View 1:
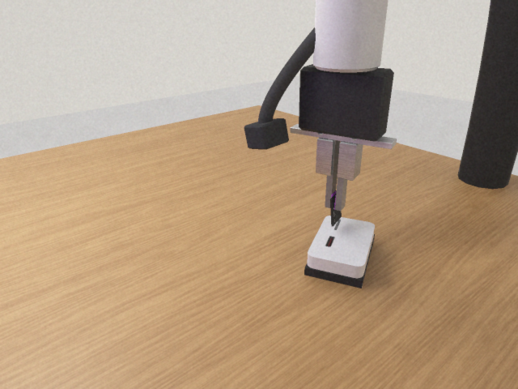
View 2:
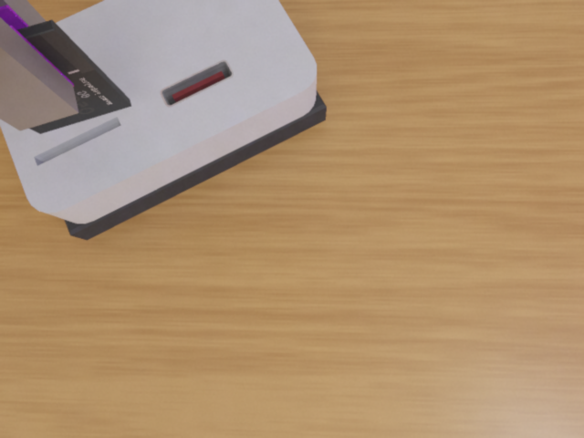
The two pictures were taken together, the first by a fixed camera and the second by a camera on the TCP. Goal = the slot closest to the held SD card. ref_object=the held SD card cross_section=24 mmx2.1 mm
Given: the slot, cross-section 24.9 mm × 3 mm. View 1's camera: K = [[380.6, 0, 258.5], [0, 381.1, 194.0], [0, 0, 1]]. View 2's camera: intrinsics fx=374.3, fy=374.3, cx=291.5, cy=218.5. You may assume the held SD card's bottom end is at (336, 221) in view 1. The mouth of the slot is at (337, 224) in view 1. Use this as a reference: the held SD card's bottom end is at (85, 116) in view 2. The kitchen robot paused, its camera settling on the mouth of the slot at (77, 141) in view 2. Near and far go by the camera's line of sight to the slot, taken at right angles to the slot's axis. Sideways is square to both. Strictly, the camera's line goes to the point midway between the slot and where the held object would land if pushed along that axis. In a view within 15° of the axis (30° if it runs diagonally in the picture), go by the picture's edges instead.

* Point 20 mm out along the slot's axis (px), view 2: (23, 103)
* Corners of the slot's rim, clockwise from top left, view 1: (338, 219), (341, 219), (336, 230), (333, 229)
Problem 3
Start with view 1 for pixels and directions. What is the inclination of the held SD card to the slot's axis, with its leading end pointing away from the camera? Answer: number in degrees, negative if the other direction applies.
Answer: -1
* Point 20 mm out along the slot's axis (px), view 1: (338, 208)
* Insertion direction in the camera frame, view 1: [0.02, 0.90, 0.44]
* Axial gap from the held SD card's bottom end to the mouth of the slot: 0.008 m
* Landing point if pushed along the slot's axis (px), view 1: (335, 227)
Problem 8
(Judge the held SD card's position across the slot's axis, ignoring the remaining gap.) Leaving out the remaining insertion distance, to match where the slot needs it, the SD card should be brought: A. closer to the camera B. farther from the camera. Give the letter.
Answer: B
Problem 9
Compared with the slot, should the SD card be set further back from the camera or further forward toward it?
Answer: Further back
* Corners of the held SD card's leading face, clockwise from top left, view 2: (38, 126), (130, 99), (132, 106), (40, 134)
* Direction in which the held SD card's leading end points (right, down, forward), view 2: [-0.01, 0.12, 0.99]
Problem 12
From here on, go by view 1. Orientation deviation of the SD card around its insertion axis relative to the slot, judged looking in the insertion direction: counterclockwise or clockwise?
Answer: clockwise
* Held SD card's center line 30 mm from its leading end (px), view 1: (335, 196)
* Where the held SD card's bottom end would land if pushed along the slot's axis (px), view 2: (101, 130)
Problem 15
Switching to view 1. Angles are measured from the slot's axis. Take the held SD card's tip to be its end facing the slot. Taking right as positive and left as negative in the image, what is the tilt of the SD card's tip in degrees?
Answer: 6°
